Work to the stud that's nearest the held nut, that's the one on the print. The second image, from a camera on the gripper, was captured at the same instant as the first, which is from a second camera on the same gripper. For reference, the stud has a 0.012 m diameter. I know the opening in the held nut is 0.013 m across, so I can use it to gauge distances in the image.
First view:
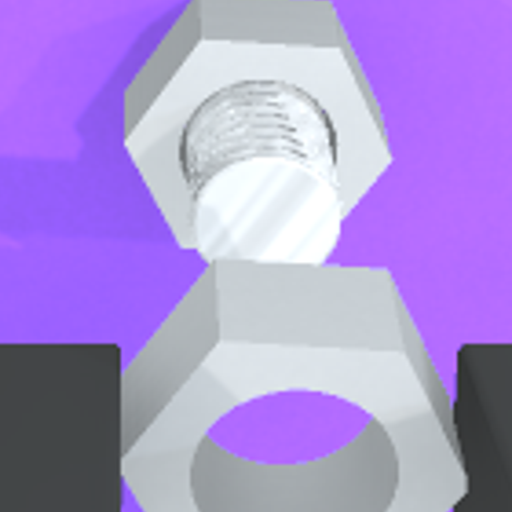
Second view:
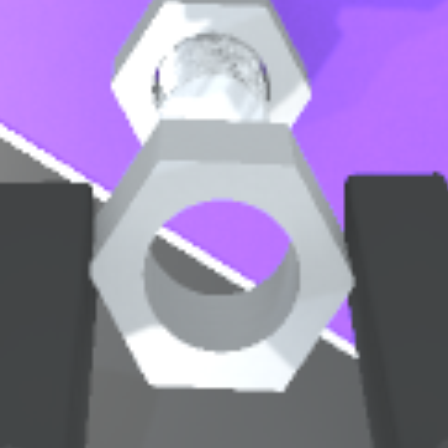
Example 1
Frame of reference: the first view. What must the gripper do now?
It's lined up and straight, so slide it straight on.
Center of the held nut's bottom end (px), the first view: x=284, y=385
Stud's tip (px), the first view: x=266, y=225
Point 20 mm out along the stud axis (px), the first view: x=281, y=368
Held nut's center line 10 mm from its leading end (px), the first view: x=294, y=474
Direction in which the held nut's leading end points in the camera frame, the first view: [0.00, -0.53, 0.85]
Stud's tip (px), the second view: x=213, y=130
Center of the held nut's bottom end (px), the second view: x=218, y=224
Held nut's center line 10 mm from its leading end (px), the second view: x=221, y=275
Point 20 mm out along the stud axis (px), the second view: x=218, y=208
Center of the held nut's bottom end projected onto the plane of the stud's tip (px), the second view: x=213, y=134
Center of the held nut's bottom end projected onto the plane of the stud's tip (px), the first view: x=266, y=220
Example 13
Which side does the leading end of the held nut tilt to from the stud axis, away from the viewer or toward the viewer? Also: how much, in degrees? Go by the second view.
0°
